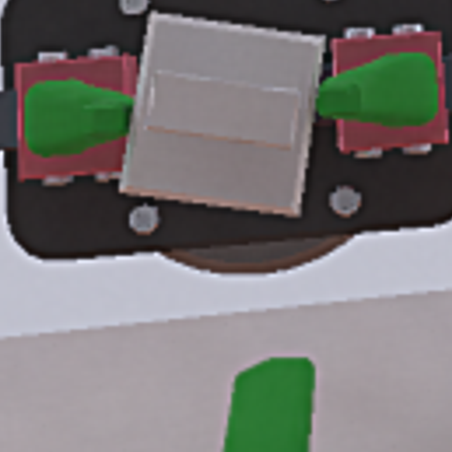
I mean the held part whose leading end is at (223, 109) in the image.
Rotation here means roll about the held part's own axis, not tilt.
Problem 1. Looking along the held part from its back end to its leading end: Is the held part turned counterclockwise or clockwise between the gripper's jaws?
counterclockwise
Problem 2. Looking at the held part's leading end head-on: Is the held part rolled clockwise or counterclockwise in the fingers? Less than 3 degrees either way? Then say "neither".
clockwise
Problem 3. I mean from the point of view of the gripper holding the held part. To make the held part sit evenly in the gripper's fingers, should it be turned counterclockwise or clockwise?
clockwise
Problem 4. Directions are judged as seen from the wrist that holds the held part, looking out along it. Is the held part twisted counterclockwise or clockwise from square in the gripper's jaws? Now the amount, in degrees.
13 degrees counterclockwise
